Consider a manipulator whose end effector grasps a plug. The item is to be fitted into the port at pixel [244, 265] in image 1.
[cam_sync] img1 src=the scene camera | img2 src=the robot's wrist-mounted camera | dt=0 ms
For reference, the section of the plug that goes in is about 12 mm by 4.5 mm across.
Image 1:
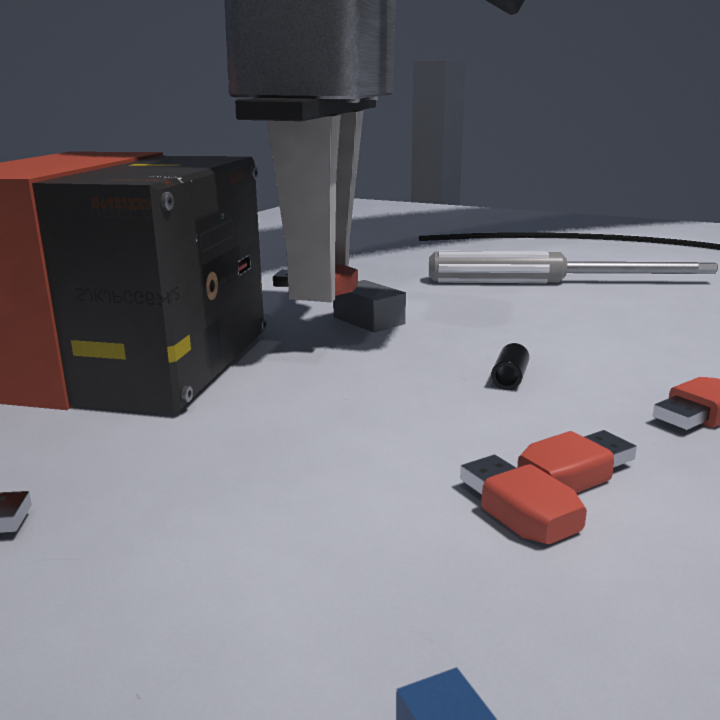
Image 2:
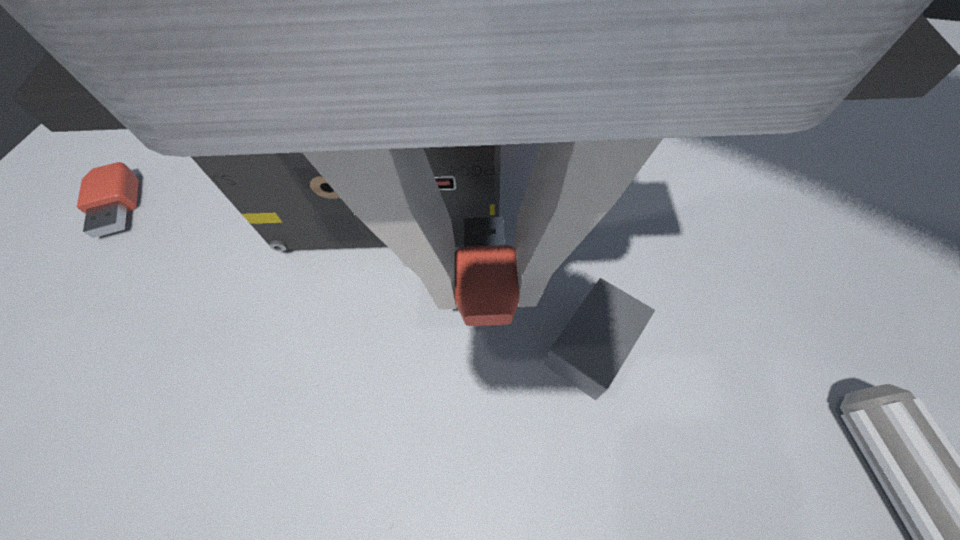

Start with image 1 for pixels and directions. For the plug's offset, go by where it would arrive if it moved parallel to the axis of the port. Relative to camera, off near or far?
Far
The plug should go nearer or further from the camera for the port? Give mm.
Nearer, 16.4 mm.
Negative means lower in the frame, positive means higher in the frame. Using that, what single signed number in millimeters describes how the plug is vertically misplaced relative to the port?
-4.6 mm
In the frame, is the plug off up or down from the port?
down
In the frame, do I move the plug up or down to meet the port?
up
